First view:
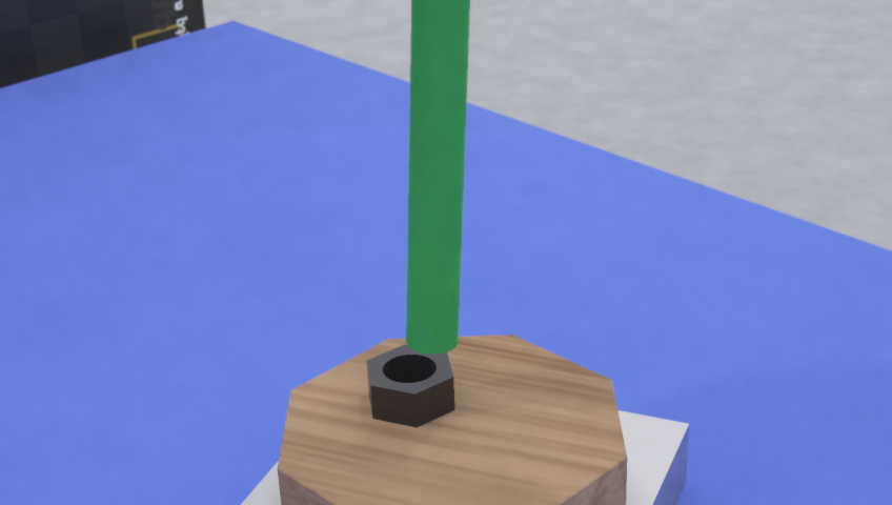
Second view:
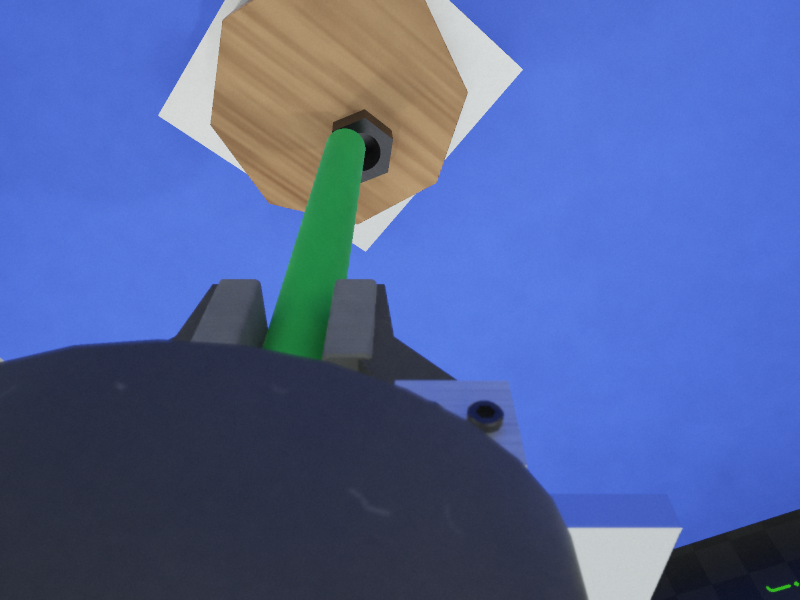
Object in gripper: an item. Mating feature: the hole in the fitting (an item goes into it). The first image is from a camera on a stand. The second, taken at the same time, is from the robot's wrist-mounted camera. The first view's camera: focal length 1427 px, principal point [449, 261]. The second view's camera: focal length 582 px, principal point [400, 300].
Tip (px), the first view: [432, 340]
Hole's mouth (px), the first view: [409, 368]
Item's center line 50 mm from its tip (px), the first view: [436, 177]
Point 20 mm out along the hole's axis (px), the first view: [406, 308]
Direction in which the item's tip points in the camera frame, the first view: [-0.03, 0.89, 0.45]
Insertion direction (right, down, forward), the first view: [0.04, 0.89, 0.46]
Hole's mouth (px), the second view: [360, 152]
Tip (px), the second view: [345, 148]
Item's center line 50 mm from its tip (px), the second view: [332, 205]
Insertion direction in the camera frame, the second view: [-0.06, -0.56, 0.82]
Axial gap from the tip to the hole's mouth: 11.5 mm
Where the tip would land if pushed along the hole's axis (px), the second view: [345, 137]
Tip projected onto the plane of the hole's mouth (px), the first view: [433, 375]
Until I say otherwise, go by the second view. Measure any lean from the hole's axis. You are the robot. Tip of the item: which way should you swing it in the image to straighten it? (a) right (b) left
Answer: b
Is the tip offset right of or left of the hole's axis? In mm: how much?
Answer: Left, 5.8 mm
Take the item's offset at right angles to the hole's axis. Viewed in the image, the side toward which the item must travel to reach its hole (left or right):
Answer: Right
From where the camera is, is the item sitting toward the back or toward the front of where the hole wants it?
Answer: front
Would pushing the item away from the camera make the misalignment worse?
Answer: No
